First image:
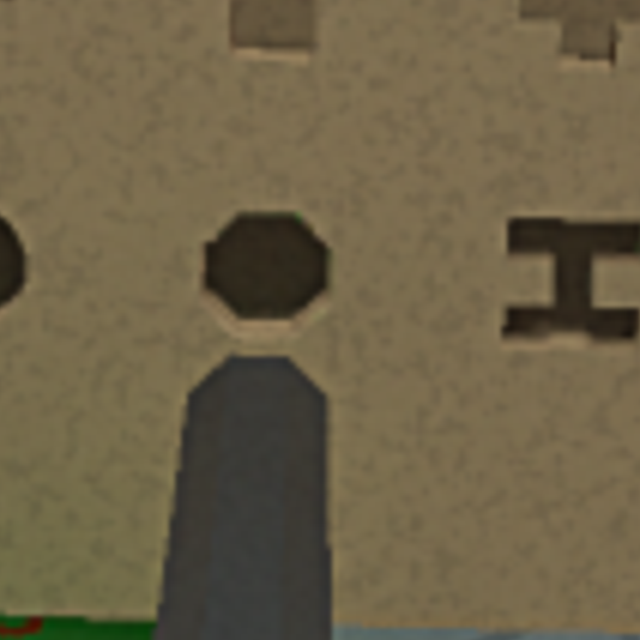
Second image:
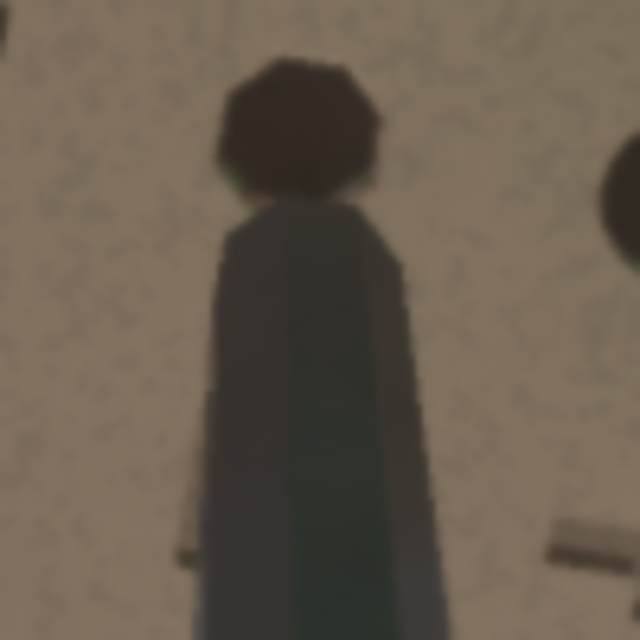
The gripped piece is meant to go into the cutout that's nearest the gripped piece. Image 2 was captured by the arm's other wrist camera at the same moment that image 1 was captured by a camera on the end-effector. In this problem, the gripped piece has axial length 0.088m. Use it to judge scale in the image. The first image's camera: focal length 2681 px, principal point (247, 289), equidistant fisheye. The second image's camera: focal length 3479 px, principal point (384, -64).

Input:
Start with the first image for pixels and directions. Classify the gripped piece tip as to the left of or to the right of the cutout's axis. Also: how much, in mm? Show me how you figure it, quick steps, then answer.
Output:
Tip at (257, 419), cutout at (266, 276)
Gap along the axis ≈ 29.6 mm
Pushed straight in, it lands at (265, 275)
Its miss has a component of 0.9 px to the left
Scale that way ≈ 13.84 px/mm
Offset = 0.9 / 13.84 = 0.1 mm
Answer: left, 0.1 mm

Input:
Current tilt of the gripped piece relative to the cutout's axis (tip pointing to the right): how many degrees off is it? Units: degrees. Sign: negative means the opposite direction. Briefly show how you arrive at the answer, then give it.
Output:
Tip at (257, 419)
20 mm back along its center line: (249, 545)
If it were straight, that would be at (249, 548)
The difference has a component of 0.5 px to the left
At about 18.24 px/mm, that's 0.5 / 18.24 = 0.0 mm
Its rear end leans asin(0.0 / 20) = 0° that way
Answer: 0

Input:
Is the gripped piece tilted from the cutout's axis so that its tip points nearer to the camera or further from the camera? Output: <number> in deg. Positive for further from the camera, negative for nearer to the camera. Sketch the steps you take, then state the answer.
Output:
Tip at (257, 419)
20 mm back along its center line: (249, 545)
If it were straight, that would be at (249, 548)
The difference has a component of 3.2 px nearer to the camera
At about 16.7 px/mm, that's 3.2 / 16.7 = 0.2 mm
Its rear end leans asin(0.2 / 20) = 1° that way, so its tip points further from the camera
Answer: 1

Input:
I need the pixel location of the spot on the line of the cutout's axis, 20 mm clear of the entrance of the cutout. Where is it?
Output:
(261, 369)

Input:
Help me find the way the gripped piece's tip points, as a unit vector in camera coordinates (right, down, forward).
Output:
[0.02, -0.30, 0.95]

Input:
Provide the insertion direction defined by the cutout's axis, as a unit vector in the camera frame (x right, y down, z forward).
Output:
[0.02, -0.31, 0.95]

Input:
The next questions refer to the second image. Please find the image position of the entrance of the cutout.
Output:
(300, 139)

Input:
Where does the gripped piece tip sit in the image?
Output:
(306, 283)

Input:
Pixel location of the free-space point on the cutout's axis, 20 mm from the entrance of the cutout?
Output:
(303, 230)

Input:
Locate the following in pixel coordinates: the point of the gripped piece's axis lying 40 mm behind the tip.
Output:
(317, 589)

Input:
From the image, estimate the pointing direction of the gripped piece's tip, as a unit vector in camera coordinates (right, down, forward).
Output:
[-0.03, -0.18, 0.98]

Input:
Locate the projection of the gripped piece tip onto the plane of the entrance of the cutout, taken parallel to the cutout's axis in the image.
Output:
(301, 140)
